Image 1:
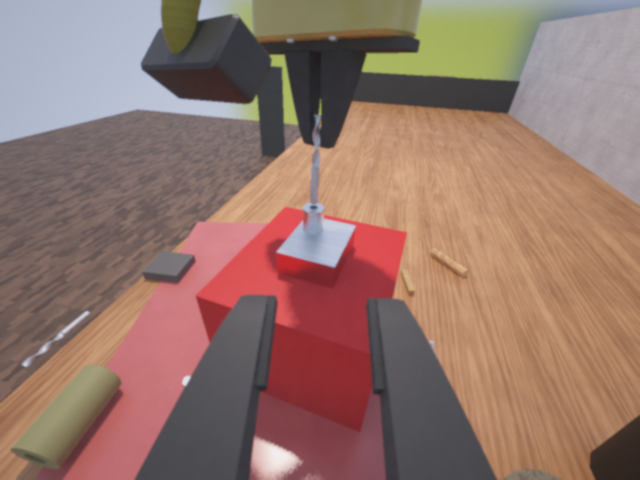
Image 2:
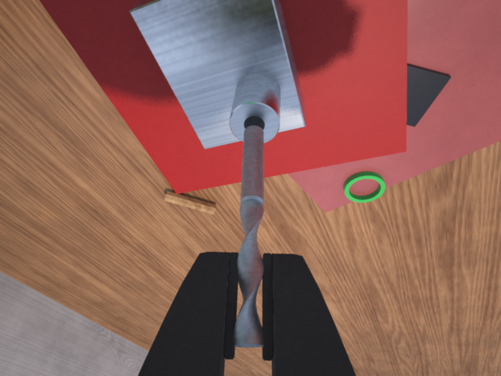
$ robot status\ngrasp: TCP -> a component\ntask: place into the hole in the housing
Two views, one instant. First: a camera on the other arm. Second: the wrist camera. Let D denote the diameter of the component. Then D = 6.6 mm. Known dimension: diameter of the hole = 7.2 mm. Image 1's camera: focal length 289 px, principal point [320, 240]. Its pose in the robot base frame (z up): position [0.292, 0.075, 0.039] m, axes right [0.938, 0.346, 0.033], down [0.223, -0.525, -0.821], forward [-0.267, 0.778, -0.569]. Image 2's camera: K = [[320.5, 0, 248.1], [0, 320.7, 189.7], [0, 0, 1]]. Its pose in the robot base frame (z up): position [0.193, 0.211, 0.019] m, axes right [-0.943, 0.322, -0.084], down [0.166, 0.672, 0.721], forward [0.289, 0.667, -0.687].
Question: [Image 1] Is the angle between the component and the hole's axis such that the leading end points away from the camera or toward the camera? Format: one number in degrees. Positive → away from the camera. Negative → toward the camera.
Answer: -7

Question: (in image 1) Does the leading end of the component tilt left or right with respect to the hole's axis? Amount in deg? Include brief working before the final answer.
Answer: Leading end at [313, 203]
50 mm back along its center line: [317, 138]
If it were straight, that would be at [315, 140]
The difference has a component of 1.8 px right
At about 1.39 px/mm, that's 1.8 / 1.39 = 1.3 mm
Its back end leans asin(1.3 / 50) = 1° that way, so its leading end points left
=> Left, 1 degree
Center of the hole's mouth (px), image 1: [313, 207]
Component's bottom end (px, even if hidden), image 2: [253, 131]
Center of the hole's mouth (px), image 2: [254, 125]
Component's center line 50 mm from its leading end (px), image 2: [250, 275]
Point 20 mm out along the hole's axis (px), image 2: [249, 164]
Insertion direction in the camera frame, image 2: [0.08, -0.72, 0.69]
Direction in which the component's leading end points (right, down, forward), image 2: [0.03, -0.79, 0.61]
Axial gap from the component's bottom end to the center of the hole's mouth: 3.7 mm
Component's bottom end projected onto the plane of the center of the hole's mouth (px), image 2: [254, 125]
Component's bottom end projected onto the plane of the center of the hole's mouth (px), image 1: [313, 207]
